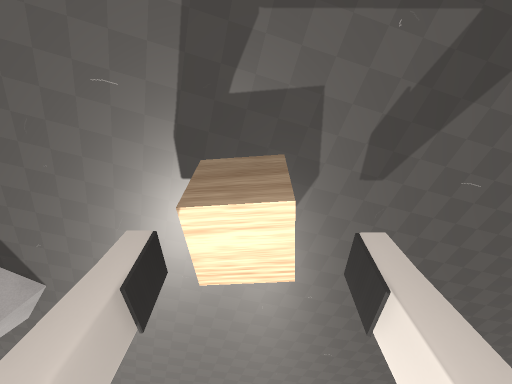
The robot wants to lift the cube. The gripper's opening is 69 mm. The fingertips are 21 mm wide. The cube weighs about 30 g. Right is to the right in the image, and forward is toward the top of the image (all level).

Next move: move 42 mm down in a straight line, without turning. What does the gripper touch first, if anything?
The table
